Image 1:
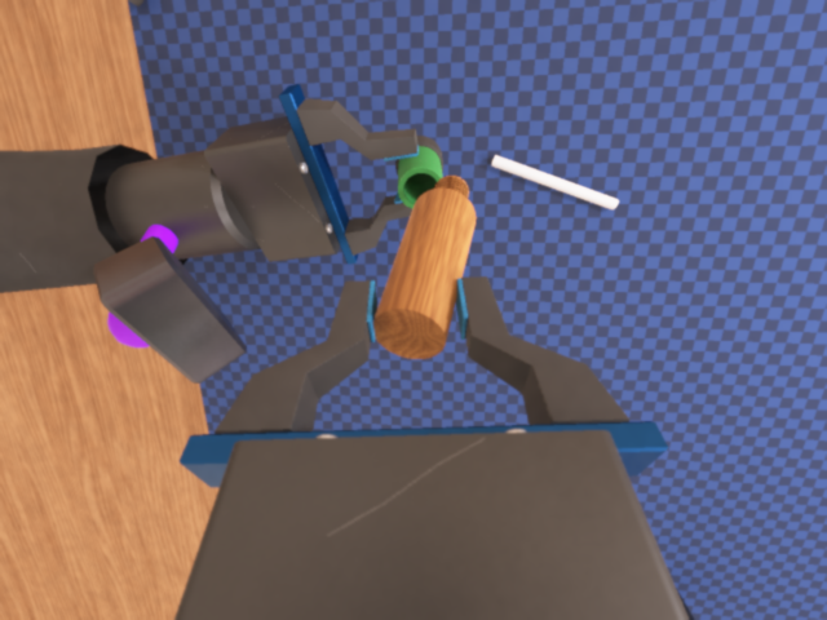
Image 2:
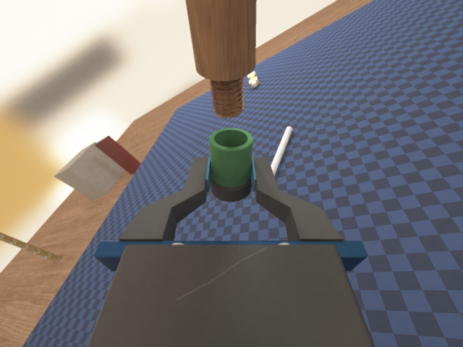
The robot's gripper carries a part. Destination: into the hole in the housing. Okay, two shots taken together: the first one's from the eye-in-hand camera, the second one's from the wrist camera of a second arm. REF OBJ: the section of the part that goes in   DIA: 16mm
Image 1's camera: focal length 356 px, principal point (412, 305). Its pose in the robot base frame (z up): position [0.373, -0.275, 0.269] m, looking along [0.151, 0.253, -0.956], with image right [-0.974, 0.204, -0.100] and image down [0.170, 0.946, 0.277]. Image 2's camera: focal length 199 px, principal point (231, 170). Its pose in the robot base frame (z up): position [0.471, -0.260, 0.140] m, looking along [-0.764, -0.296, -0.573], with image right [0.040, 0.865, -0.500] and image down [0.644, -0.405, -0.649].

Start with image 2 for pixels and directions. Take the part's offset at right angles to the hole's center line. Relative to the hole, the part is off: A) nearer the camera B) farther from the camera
B
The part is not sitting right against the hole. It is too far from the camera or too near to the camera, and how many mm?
Too far from the camera, by 13.7 mm.
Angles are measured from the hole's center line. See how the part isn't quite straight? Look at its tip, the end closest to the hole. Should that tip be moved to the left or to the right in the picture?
Left
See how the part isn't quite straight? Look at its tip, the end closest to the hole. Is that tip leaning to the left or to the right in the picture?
Right
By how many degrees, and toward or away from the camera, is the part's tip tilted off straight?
13.2 degrees, away from the camera.
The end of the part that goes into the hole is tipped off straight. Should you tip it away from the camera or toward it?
toward
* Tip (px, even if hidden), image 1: (451, 191)
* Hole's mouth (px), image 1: (421, 190)
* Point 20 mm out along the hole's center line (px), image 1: (422, 212)
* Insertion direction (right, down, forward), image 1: [-0.02, -0.71, 0.70]
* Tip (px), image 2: (228, 109)
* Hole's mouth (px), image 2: (231, 138)
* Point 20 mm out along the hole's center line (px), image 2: (231, 97)
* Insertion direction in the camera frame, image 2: [0.00, 0.76, 0.64]
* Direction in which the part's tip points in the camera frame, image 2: [0.05, 0.60, 0.80]
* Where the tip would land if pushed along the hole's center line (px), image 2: (228, 125)
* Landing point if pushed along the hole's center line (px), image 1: (449, 182)
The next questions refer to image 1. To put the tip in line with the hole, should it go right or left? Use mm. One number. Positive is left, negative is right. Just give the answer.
13.7
